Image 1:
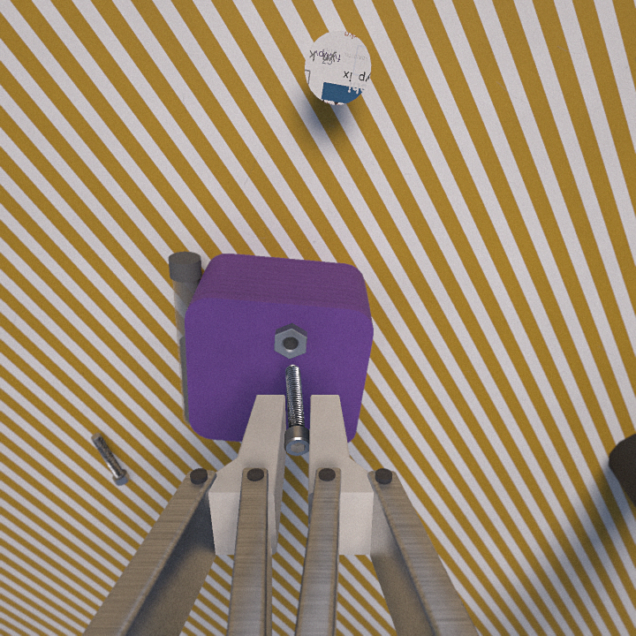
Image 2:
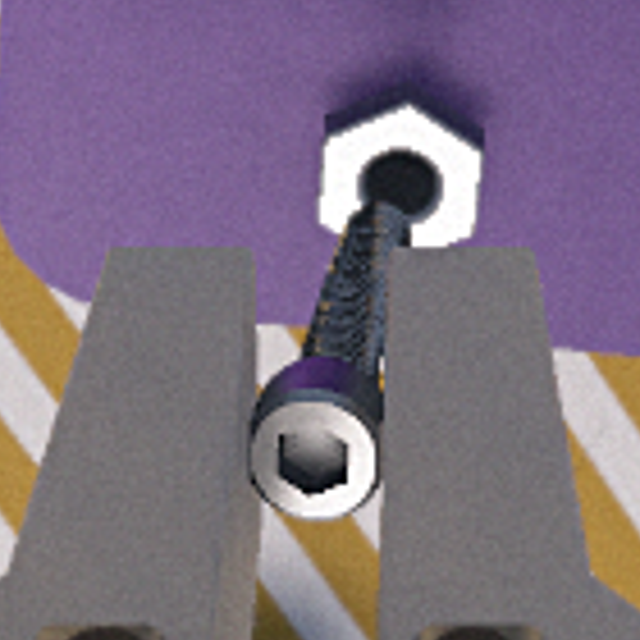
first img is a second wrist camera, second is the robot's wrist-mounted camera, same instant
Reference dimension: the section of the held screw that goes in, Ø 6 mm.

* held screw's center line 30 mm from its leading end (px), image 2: [331, 398]
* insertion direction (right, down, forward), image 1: [0.00, -0.51, 0.86]
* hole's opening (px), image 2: [399, 187]
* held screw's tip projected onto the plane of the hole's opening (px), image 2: [381, 158]
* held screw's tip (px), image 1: [292, 370]

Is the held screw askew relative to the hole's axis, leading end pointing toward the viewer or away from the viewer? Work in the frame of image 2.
away

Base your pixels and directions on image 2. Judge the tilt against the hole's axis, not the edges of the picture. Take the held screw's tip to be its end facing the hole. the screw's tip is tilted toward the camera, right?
no
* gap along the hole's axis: 14.3 mm
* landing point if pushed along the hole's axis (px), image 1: [294, 350]
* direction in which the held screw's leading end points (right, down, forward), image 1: [-0.09, -0.59, 0.80]
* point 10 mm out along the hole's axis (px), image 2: [398, 242]
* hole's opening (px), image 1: [290, 344]

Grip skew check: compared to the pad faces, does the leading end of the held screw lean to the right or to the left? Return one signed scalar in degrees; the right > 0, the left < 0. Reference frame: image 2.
5
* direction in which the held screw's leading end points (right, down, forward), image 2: [0.09, -0.23, 0.97]
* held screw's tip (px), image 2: [378, 236]

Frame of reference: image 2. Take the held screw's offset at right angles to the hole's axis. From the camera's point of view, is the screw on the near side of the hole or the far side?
The near side.

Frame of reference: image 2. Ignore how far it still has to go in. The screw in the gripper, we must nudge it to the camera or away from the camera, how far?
Away from the camera, 2.7 mm.
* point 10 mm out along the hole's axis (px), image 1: [289, 358]
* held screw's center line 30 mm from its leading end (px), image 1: [296, 426]

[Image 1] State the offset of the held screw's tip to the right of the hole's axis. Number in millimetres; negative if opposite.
1.8

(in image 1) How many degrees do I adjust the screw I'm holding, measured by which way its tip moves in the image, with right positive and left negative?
5°

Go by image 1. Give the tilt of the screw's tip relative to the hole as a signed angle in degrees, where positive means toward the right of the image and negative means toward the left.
-5°

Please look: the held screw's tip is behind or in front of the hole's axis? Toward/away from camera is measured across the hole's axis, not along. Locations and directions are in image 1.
behind

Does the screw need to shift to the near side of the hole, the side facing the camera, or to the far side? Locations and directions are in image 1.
near
